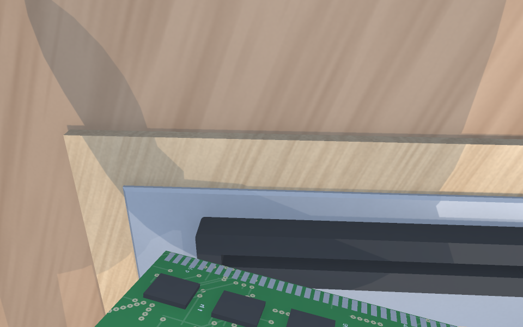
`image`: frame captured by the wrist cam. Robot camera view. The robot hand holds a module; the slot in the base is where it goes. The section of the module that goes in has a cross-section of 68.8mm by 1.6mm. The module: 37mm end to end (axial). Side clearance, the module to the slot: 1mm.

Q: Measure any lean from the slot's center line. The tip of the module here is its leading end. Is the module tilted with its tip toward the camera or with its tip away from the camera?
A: It's tilted 12° with its tip away from the camera.

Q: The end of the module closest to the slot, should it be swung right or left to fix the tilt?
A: It should be swung left.

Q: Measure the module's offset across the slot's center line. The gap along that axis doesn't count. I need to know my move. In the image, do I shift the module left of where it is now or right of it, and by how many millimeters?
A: Right of it, 14 mm

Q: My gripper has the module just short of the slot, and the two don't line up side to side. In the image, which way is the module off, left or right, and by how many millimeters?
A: Left, 14 mm

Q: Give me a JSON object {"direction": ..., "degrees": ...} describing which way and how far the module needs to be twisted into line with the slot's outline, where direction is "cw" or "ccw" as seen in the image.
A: {"direction": "ccw", "degrees": 7}
